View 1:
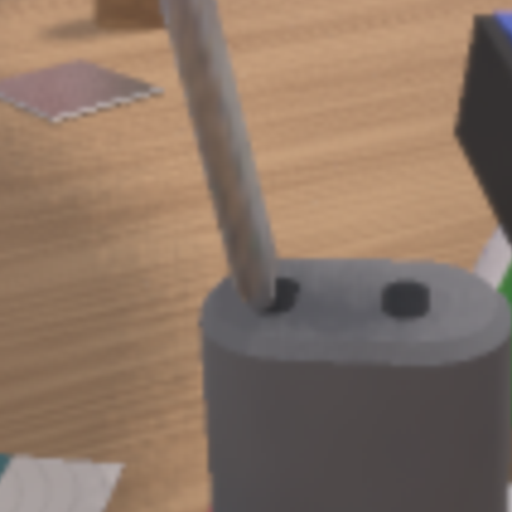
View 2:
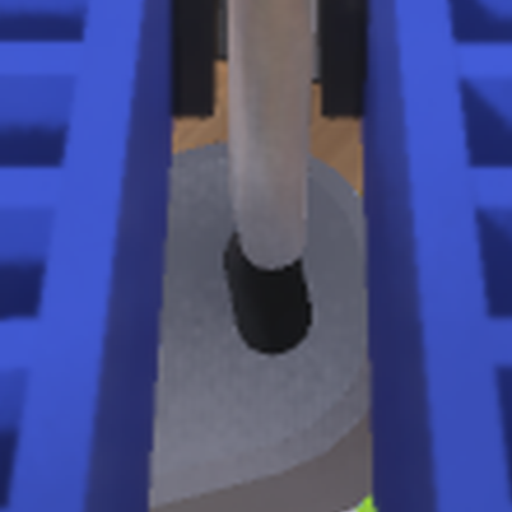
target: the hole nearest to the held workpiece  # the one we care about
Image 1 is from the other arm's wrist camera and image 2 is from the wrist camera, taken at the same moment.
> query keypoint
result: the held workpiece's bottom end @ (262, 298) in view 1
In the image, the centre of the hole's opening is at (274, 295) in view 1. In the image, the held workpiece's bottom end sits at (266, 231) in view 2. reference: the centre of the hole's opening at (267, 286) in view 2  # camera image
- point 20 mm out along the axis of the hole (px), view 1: (267, 149)
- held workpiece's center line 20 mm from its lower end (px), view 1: (228, 160)
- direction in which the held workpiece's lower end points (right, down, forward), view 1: [0.24, 0.89, 0.39]
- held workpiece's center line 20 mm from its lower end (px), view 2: (268, 118)
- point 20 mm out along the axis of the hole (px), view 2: (238, 227)
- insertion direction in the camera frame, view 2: [0.04, 0.45, 0.89]
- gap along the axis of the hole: 1.5 mm
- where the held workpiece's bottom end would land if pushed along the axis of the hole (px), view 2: (268, 236)
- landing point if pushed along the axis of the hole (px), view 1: (263, 309)
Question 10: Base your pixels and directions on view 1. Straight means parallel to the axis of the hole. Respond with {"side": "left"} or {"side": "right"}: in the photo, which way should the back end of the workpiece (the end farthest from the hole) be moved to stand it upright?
{"side": "right"}
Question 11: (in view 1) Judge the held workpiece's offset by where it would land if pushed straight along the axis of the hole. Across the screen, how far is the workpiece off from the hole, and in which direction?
1.5 mm to the left
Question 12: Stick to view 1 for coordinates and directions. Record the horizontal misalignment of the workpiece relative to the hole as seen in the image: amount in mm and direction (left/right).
1.5 mm left
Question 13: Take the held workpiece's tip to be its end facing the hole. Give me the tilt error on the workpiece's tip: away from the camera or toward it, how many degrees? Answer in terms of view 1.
Away from the camera, 7.3°
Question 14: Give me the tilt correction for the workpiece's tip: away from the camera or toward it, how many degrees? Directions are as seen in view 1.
Toward the camera, 7.3°
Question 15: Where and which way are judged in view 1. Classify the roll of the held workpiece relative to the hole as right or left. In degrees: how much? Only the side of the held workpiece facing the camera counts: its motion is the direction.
1.0 deg left
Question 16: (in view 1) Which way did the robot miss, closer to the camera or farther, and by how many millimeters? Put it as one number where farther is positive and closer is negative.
-3.7 mm
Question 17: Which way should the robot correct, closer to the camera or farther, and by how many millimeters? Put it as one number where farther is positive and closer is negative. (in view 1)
+3.7 mm
